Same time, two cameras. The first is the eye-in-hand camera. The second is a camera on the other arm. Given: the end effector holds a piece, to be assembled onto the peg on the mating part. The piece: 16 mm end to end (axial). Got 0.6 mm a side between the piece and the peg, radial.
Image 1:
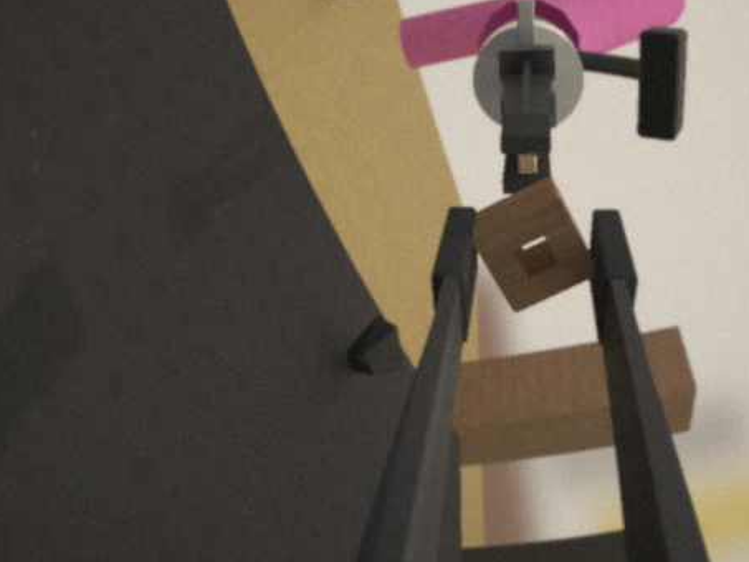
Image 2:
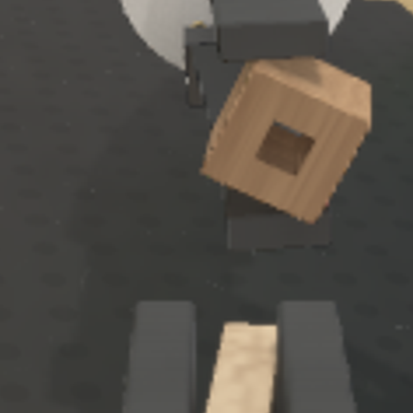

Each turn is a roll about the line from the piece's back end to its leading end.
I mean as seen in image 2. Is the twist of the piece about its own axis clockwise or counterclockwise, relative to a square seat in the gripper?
clockwise
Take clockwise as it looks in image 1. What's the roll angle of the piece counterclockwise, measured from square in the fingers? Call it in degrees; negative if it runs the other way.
27
